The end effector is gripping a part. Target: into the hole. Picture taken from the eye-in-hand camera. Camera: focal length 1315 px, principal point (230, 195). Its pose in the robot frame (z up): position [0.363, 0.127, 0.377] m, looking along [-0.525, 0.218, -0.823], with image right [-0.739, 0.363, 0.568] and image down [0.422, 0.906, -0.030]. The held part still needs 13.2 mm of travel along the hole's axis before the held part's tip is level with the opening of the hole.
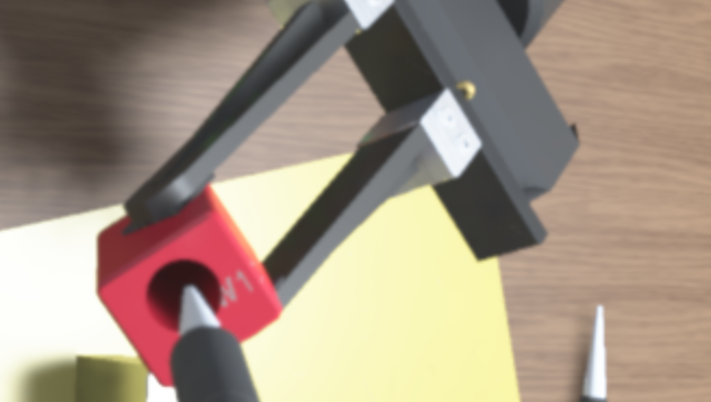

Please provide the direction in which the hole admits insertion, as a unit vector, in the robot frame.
[-0.52, 0.00, -0.85]
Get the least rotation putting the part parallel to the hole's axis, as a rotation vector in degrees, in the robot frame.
[0, 0, 0]
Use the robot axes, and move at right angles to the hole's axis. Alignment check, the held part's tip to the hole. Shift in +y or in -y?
+y
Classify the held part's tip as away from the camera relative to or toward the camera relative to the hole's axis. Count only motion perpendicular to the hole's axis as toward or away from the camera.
Toward
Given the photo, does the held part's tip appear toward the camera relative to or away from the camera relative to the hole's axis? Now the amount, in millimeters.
Toward, 4 mm
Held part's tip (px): (189, 291)
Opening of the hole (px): (184, 295)
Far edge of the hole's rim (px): (192, 331)
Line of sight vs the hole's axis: 16°
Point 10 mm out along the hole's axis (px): (187, 310)
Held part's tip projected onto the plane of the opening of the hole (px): (185, 272)
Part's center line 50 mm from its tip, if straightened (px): (213, 386)
